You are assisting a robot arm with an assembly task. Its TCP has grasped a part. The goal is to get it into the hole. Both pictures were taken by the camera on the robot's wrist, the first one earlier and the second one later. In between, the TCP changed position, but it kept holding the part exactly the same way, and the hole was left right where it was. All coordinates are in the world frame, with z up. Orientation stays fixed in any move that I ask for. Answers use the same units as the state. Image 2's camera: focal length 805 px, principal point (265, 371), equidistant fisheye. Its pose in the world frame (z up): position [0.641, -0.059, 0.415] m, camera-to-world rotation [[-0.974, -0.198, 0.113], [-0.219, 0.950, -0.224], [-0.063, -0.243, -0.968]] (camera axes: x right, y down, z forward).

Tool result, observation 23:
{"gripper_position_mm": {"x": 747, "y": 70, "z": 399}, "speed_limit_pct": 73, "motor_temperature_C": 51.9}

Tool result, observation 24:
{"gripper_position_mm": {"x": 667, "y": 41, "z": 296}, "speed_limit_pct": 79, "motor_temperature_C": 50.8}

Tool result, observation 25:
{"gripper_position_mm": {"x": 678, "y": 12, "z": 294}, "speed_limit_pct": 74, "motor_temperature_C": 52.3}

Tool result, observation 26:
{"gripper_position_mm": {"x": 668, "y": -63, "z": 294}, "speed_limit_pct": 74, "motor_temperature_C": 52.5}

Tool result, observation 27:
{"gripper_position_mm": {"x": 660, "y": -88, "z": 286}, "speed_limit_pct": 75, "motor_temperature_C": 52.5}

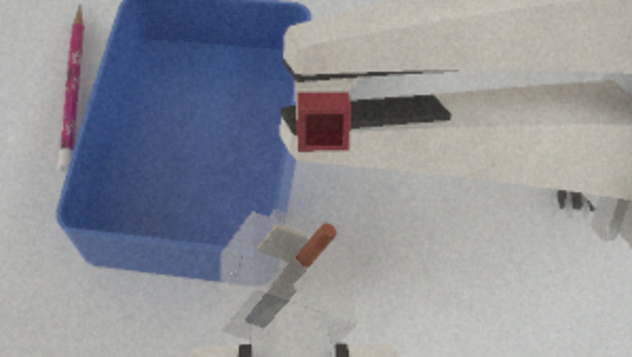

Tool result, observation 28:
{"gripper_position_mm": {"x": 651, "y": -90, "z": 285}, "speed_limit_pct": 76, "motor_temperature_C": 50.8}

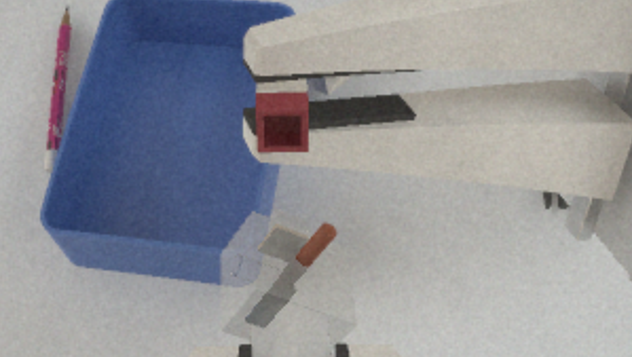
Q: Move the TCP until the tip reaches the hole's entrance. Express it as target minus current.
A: {"x": 6, "y": -26, "z": -9}
